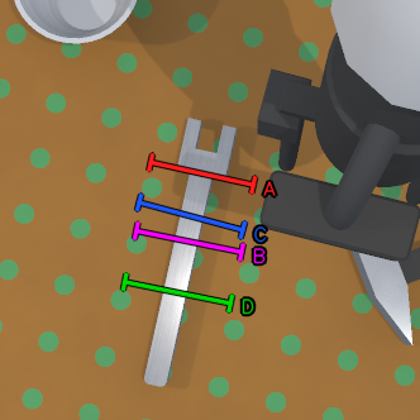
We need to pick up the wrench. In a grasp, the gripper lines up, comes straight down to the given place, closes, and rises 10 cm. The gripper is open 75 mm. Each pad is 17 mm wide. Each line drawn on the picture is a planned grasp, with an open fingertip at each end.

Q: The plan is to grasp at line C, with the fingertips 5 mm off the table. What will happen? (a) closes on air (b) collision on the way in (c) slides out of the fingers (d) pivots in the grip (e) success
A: c
